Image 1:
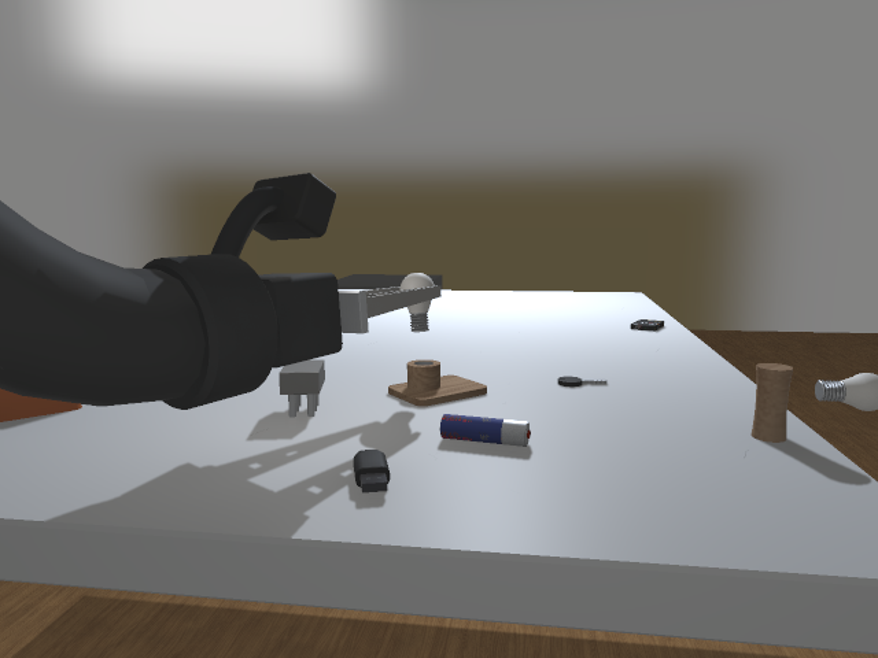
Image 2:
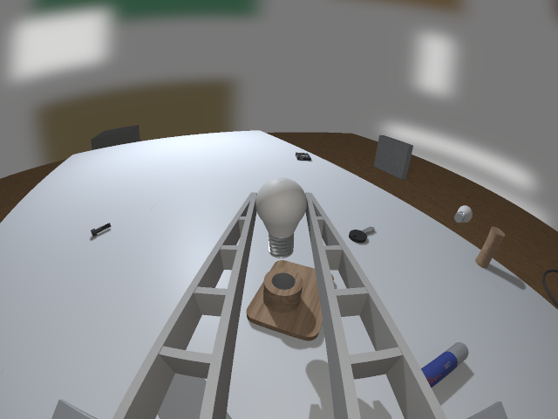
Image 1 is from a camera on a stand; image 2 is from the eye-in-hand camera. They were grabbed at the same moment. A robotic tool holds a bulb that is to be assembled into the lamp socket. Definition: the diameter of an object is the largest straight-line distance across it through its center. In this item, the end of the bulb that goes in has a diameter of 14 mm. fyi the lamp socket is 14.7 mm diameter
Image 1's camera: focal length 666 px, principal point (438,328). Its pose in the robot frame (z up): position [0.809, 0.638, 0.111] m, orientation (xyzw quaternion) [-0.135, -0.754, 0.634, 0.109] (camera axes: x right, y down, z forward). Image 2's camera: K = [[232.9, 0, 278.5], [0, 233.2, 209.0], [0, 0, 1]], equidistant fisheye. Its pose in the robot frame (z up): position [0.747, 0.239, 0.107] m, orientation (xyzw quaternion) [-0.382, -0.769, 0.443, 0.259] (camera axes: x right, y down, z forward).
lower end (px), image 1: (420,330)
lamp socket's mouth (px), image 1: (423,363)
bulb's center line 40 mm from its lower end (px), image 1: (416,275)
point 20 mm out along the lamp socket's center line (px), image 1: (423,336)
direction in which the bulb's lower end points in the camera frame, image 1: [0.06, 0.99, 0.14]
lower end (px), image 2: (281,251)
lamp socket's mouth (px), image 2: (283,281)
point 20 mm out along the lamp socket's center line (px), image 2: (286,256)
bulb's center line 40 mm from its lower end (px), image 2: (281,183)
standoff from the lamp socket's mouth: 23.7 mm
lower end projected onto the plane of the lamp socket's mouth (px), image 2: (278,280)
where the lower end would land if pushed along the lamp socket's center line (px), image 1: (420,362)

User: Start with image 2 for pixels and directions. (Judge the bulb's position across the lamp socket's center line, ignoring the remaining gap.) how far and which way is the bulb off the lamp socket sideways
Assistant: 3.1 mm left

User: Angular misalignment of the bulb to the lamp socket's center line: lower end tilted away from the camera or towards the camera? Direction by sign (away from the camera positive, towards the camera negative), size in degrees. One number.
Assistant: 1

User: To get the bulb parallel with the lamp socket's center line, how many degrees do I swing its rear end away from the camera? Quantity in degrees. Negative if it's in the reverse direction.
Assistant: 1

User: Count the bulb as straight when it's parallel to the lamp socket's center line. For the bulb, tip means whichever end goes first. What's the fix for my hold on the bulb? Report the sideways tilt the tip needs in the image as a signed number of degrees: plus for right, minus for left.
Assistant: -4°
